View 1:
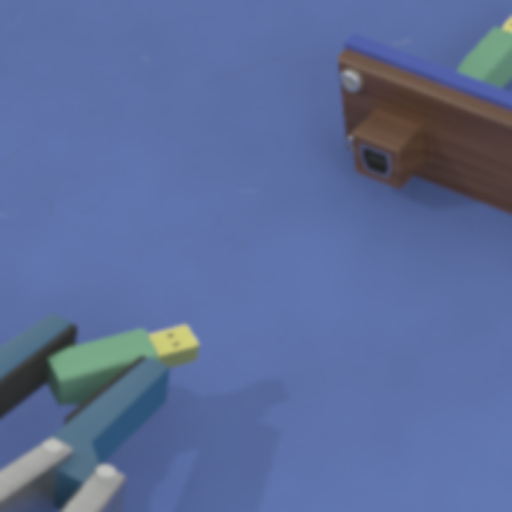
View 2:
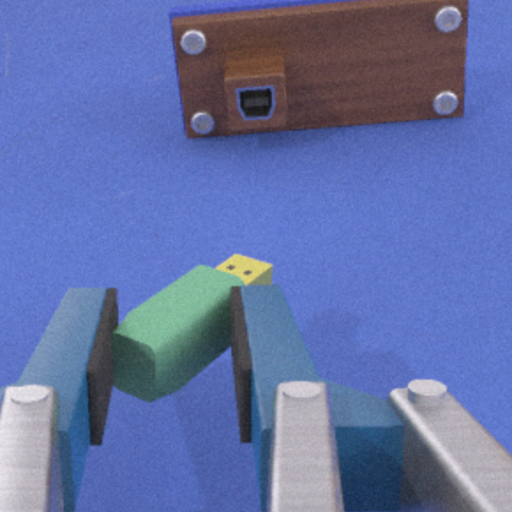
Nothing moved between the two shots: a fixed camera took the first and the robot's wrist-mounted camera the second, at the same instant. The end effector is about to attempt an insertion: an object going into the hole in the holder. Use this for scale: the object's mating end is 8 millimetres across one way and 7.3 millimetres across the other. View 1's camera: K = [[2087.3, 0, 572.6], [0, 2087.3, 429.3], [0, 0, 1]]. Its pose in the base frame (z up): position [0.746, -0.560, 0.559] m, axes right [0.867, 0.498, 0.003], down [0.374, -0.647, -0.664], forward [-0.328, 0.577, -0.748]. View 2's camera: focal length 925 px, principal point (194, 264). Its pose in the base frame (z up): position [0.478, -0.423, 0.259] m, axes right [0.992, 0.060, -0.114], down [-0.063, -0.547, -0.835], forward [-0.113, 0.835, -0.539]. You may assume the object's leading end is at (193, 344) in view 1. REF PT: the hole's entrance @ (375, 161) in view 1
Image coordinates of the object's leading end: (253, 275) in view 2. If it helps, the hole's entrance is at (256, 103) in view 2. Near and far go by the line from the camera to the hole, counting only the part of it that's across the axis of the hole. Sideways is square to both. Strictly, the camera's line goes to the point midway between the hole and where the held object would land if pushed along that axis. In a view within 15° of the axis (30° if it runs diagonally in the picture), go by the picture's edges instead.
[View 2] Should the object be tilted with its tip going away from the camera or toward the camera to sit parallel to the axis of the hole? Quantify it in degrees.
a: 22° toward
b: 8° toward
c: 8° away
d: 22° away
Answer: b
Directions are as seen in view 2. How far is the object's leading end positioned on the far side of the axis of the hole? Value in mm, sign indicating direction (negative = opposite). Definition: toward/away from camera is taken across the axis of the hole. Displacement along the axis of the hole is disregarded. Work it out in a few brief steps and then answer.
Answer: View 2: tip at (253, 275), hole at (256, 103)
View 1: tip at (193, 344), hole at (375, 161)
Let g be the gap along the axis, d the offset away from view 2's camera, and s the offset to the right in view 2
s ≈ -0.1 mm
In view 2 it looks 32.2 mm out along the axis: 0.4 g + 0.92 d = 32.2
In view 1 it looks 68.2 mm out along the axis: 0.8 g + 0.53 d - 0.3 s = 68.2
Solving: g = 87.1 mm, d = -2.9 mm
Answer: -2.9
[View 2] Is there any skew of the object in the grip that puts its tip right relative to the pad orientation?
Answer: yes
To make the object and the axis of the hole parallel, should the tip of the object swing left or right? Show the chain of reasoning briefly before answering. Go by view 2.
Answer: Tip at (253, 275)
30 mm back along its center line: (162, 344)
If it were straight, that would be at (252, 379)
The difference has a component of 90.6 px left
At about 6.11 px/mm, that's 90.6 / 6.11 = 14.8 mm
Its back end leans asin(14.8 / 30) = 30° that way, so its tip points right
Answer: left
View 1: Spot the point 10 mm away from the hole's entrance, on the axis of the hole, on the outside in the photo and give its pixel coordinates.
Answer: (356, 181)
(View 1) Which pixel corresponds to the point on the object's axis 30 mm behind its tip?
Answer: (84, 373)
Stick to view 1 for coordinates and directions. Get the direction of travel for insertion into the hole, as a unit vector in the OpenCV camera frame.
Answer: [0.50, -0.65, 0.58]
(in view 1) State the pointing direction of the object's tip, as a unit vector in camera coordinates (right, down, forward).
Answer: [0.85, -0.27, 0.46]
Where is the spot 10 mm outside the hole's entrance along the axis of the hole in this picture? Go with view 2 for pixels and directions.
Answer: (255, 118)
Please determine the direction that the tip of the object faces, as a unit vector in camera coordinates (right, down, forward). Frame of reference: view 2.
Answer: [0.55, -0.37, 0.75]
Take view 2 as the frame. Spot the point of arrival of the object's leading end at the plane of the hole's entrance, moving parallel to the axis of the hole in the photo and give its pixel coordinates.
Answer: (255, 94)
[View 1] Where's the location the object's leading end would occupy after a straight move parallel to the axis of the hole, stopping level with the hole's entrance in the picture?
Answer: (375, 155)
